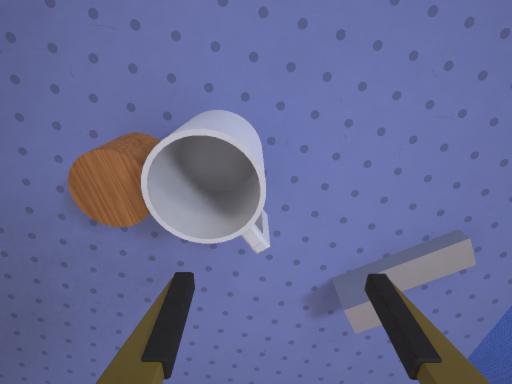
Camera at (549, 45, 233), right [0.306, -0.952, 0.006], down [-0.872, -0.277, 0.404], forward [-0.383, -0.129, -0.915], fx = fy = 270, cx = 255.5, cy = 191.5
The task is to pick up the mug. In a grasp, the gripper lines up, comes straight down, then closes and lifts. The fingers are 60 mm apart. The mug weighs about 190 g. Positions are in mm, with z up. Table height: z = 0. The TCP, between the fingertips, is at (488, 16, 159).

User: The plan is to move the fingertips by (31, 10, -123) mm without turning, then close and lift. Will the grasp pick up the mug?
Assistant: No.

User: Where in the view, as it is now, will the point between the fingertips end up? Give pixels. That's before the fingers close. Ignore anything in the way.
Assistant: (266, 124)

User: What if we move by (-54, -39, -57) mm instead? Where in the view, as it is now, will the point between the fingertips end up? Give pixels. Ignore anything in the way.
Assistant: (300, 295)

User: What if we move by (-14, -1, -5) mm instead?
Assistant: (268, 298)

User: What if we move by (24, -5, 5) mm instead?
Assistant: (325, 238)
